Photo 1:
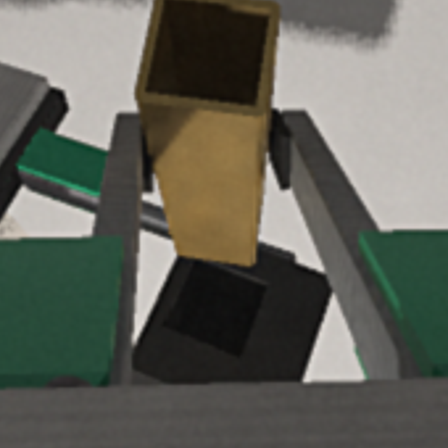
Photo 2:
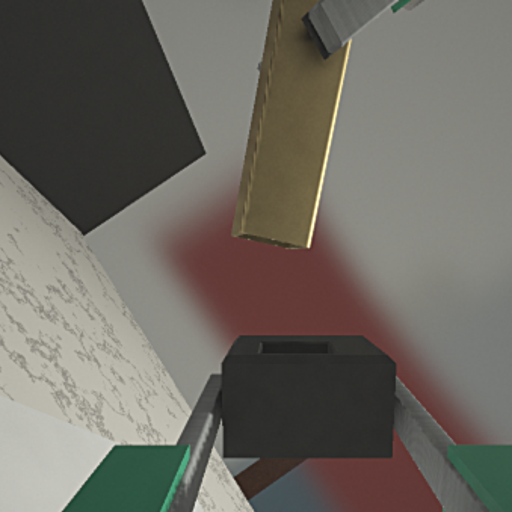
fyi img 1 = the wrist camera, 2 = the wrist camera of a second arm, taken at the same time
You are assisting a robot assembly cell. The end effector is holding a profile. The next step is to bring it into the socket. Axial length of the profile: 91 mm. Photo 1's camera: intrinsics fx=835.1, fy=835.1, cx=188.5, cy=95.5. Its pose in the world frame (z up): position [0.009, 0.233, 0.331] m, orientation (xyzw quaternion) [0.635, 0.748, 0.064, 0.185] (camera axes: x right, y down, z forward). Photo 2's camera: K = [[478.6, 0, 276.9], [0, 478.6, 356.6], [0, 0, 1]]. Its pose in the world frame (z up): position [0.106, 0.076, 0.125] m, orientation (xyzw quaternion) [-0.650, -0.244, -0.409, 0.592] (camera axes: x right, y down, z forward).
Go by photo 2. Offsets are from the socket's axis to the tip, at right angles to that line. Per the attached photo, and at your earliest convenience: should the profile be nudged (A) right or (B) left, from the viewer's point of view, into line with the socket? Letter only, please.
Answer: A
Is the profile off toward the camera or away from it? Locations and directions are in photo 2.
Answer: toward
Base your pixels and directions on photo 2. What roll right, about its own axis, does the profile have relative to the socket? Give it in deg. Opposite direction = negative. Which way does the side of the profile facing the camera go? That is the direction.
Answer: 13
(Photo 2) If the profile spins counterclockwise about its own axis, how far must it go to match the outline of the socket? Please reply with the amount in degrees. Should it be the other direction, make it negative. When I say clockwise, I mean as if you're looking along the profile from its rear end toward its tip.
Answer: -13
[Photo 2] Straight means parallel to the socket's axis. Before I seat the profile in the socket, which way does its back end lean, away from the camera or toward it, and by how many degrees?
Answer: Away from the camera, by 2 degrees.
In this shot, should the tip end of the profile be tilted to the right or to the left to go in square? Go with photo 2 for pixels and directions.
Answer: It should be tilted to the right.
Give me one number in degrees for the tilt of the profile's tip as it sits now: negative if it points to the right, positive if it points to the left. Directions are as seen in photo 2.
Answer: +11°
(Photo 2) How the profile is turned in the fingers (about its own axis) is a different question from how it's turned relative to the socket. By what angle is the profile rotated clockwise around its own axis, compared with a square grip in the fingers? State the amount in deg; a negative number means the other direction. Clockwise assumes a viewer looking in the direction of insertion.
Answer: 11
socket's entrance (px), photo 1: x=217, y=304
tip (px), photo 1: x=220, y=221
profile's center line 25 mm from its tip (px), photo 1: x=217, y=189
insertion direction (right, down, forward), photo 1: [0.00, 0.59, 0.81]
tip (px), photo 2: x=268, y=241
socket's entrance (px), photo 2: x=296, y=346
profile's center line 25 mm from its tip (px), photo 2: x=285, y=152
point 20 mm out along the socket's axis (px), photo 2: x=297, y=281
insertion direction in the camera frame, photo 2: [0.00, 0.98, 0.18]
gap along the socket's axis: 31.6 mm
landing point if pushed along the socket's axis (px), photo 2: x=268, y=348
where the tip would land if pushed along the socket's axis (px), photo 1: x=217, y=273
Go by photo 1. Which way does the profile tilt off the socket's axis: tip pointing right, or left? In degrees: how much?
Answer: 2° right
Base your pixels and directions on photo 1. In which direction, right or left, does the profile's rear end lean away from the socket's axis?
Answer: left
